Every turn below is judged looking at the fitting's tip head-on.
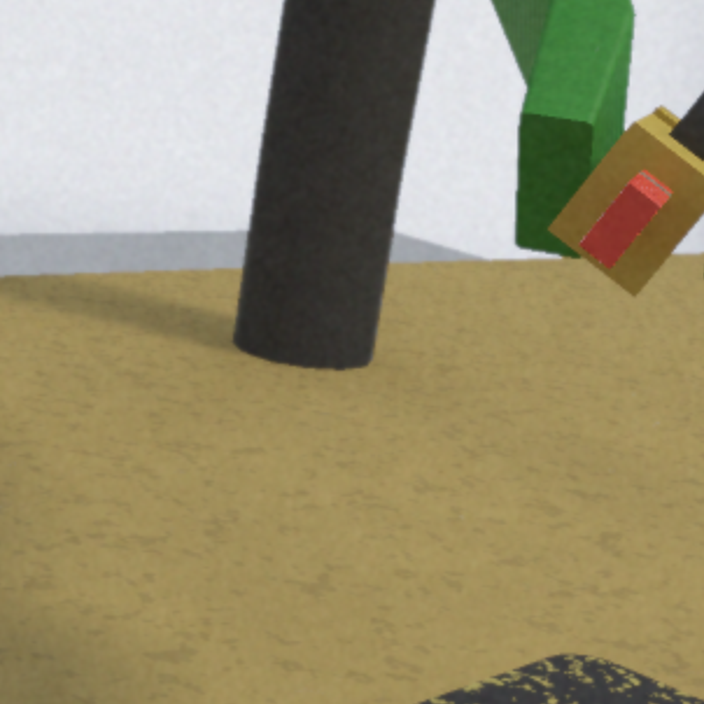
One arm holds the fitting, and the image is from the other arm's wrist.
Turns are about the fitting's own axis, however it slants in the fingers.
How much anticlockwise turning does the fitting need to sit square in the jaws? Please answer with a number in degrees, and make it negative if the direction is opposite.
+28

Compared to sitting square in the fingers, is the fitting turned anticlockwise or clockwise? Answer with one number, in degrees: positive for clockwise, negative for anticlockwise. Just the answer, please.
+28
